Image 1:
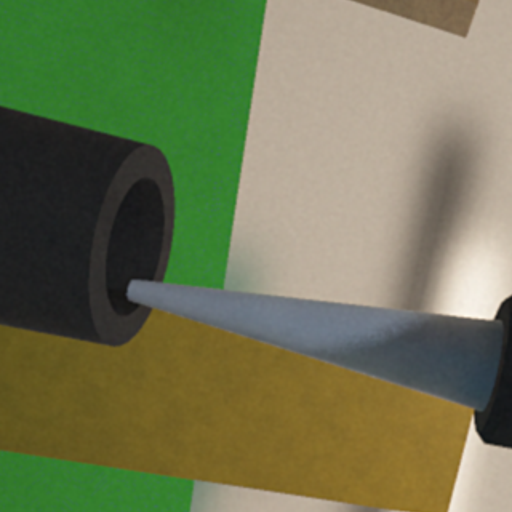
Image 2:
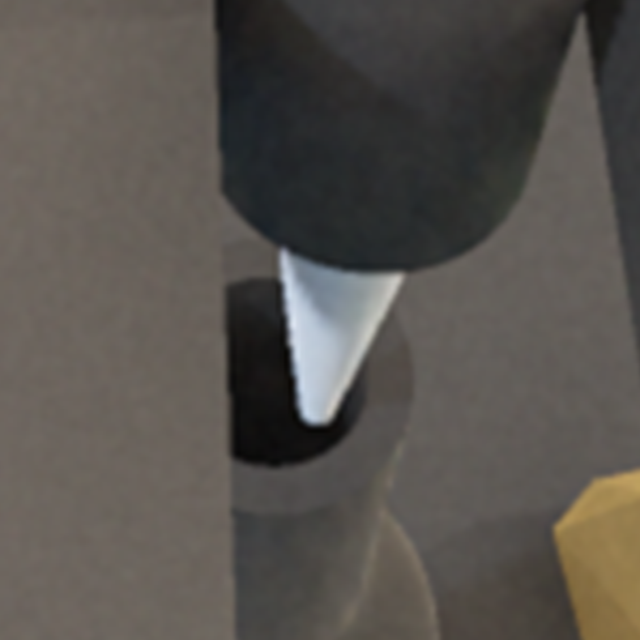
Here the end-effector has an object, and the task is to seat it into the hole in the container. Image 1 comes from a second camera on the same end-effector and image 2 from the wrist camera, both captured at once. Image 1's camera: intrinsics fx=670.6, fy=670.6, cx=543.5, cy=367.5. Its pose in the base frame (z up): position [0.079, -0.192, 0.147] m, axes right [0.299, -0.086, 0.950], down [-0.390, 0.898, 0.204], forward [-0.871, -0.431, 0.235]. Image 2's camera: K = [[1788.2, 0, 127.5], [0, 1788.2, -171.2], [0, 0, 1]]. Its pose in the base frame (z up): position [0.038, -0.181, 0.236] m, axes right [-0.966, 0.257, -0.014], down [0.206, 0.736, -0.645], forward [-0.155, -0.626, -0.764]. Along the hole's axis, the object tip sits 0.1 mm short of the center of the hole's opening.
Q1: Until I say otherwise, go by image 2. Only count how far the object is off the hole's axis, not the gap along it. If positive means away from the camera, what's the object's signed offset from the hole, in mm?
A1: -2.1 mm
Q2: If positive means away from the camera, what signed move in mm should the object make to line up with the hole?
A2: +2.1 mm
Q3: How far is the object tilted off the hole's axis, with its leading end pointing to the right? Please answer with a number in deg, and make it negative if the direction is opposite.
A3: 0.0
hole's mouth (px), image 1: (137, 247)
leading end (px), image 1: (132, 289)
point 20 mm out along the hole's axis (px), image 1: (356, 296)
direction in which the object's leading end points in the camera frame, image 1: [-0.95, -0.20, -0.23]
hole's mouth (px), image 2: (269, 369)
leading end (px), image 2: (317, 408)
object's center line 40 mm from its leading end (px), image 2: (373, 73)
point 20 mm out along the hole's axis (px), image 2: (285, 224)
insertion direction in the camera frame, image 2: [0.01, 0.64, 0.76]
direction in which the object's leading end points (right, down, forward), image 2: [0.01, 0.64, 0.76]
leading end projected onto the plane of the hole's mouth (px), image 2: (317, 409)
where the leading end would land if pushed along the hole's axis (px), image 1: (130, 289)
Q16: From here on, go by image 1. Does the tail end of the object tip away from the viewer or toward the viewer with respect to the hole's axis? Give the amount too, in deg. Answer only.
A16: 0.0°
